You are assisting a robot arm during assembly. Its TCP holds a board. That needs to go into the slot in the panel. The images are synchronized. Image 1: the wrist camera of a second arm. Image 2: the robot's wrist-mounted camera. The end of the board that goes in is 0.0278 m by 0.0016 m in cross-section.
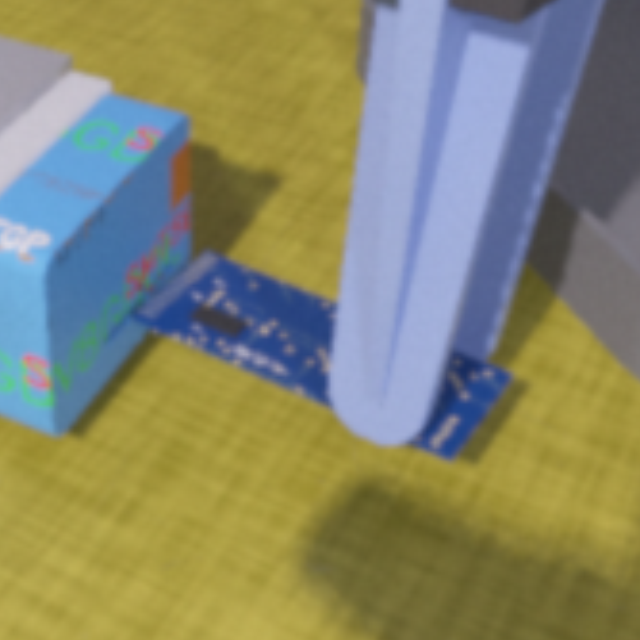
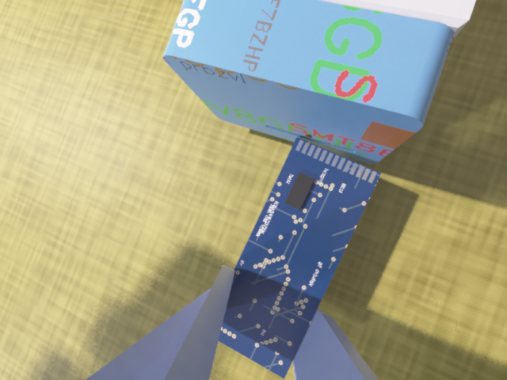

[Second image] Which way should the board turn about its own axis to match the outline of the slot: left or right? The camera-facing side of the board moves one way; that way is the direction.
Left
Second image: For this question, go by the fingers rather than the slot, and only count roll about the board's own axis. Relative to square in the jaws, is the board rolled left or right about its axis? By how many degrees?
8° left
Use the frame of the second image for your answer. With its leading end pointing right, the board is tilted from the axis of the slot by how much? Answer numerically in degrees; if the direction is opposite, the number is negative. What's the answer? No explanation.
6
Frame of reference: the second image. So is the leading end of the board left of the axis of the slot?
No
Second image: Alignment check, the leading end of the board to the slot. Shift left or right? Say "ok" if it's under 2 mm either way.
Left
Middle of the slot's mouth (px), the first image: (139, 302)
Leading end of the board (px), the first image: (170, 284)
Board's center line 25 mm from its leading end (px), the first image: (275, 328)
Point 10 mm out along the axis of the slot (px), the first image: (183, 318)
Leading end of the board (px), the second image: (337, 154)
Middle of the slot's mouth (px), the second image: (308, 138)
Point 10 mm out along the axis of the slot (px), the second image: (298, 168)
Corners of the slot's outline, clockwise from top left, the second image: (266, 125), (354, 151), (353, 152), (267, 127)
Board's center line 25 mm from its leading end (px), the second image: (303, 227)
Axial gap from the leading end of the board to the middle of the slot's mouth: 2 mm
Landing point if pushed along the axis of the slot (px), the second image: (339, 149)
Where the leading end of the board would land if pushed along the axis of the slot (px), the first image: (162, 281)
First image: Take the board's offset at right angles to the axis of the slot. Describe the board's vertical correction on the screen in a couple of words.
Move it down
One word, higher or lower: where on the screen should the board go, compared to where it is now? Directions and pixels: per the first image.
lower
